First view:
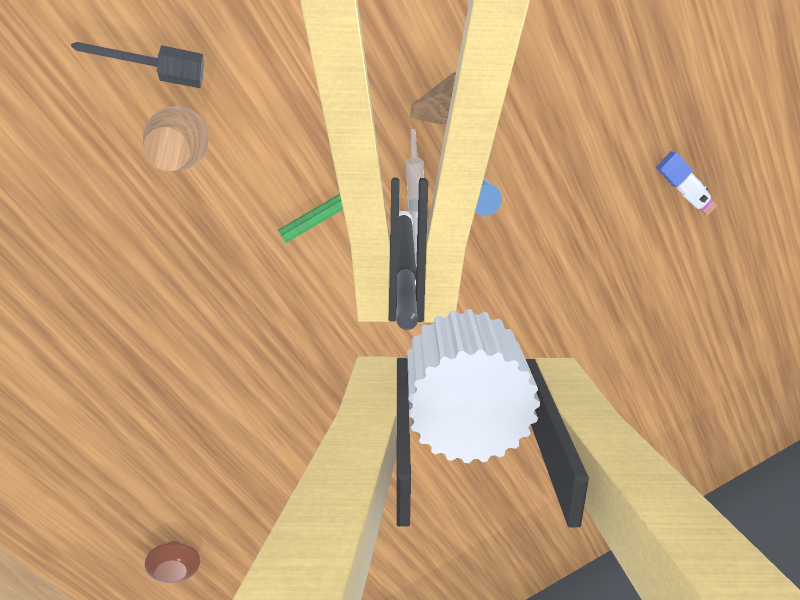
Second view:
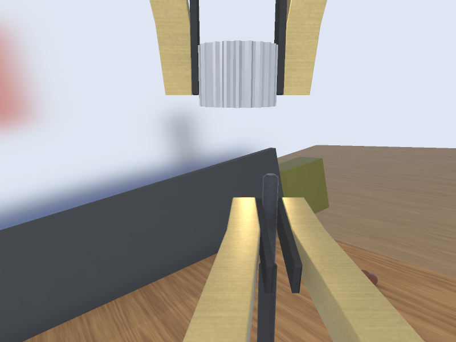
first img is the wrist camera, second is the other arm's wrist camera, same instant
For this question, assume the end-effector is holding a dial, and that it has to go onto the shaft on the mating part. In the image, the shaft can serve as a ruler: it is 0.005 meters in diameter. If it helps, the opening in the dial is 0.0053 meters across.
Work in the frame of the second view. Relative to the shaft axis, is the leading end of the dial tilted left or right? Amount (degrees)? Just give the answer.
0.0°
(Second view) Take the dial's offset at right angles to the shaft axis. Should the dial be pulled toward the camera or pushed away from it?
pushed
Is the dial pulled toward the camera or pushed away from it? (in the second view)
pulled
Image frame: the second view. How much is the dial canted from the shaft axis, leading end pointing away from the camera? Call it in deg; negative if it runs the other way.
0.0
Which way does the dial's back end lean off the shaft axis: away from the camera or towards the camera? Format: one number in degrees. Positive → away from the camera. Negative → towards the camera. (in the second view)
0.0
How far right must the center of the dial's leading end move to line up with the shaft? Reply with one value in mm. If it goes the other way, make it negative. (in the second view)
10.9
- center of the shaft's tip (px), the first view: [407, 322]
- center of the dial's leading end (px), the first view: [463, 362]
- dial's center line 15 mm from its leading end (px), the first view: [472, 401]
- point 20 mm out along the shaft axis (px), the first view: [408, 362]
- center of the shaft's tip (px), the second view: [270, 174]
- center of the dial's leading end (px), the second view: [237, 105]
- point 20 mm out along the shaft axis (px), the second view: [272, 112]
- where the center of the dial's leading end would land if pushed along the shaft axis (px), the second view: [237, 175]
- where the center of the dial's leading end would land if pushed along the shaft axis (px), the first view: [453, 317]
